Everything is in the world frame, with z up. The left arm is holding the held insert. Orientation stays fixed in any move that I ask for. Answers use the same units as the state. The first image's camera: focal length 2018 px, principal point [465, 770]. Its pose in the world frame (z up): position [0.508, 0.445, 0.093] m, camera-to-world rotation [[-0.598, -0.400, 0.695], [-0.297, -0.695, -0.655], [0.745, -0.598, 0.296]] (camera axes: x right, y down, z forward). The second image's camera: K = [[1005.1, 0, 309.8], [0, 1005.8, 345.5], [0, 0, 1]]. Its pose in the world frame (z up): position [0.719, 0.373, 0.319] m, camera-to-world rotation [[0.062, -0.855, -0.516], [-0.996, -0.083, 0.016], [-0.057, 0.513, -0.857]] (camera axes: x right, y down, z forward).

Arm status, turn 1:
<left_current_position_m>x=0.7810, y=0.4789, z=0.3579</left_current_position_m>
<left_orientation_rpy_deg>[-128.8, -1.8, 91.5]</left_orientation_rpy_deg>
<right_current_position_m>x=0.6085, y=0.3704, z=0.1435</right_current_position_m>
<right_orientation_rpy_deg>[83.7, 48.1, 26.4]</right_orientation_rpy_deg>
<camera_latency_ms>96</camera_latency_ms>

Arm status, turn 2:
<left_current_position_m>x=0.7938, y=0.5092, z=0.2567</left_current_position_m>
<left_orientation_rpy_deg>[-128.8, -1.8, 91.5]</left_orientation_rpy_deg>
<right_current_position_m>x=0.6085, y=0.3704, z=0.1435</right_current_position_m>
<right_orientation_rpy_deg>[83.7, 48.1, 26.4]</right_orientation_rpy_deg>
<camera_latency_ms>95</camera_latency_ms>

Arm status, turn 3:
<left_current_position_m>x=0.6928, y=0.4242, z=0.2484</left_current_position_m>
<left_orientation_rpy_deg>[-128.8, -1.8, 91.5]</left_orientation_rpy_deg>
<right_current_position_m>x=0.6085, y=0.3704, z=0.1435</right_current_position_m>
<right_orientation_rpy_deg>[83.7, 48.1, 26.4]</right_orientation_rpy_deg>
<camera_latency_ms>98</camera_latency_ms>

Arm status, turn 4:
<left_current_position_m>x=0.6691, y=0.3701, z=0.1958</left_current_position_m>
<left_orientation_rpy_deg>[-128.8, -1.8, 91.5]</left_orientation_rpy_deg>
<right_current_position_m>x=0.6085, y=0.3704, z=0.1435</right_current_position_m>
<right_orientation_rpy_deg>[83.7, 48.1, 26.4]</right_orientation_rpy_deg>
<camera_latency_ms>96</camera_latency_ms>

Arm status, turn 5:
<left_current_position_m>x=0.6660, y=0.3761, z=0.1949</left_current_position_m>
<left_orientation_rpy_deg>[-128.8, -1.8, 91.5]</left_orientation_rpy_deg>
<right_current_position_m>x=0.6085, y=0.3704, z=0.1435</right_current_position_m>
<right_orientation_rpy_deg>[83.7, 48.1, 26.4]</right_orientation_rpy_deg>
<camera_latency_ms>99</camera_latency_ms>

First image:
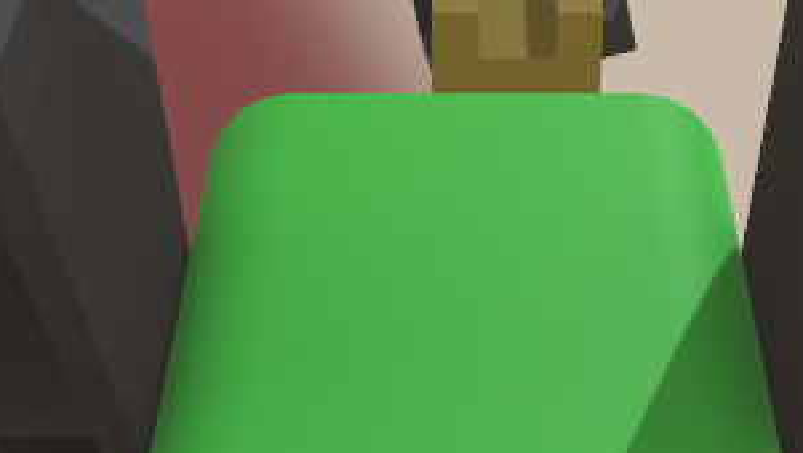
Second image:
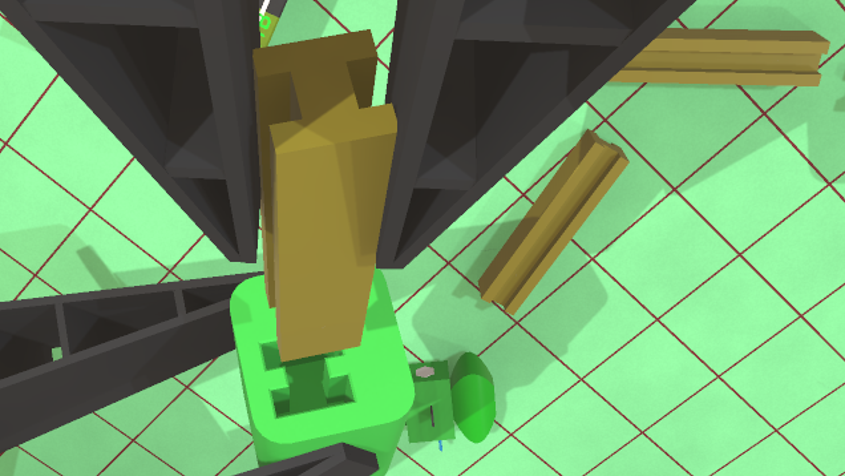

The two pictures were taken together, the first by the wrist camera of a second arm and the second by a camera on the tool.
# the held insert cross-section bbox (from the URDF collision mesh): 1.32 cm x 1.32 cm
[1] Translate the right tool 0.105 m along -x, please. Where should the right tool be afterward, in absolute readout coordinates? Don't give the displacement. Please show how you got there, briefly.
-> Now at x=0.6085, y=0.3704, z=0.1435
Move by x=-0.1050, y=0.0000, z=0.0000
x: 0.6085 - 0.1050 = 0.5035
y: 0.3704 + 0.0000 = 0.3704
z: 0.1435 + 0.0000 = 0.1435
Answer: x=0.5035, y=0.3704, z=0.1435
